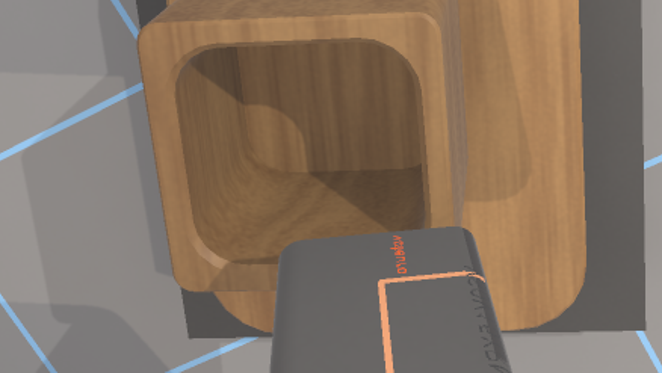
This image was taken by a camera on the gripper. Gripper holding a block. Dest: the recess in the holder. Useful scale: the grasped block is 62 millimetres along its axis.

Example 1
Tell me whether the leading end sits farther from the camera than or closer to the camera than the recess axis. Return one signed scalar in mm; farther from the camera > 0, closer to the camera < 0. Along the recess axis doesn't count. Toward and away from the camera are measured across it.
8.1
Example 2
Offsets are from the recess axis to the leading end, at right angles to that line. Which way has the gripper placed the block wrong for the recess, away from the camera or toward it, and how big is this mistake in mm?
Away from the camera, 8.1 mm.
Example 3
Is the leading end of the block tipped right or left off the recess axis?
left
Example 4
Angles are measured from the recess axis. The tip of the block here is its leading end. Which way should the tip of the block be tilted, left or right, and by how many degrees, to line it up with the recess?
Right, 12 degrees
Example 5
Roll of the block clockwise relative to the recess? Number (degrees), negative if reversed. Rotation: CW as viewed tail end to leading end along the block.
3
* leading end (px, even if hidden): (380, 313)
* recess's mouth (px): (299, 160)
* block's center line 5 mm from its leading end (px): (383, 348)
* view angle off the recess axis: 31 deg
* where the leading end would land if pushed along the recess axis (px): (391, 261)
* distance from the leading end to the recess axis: 15.2 mm
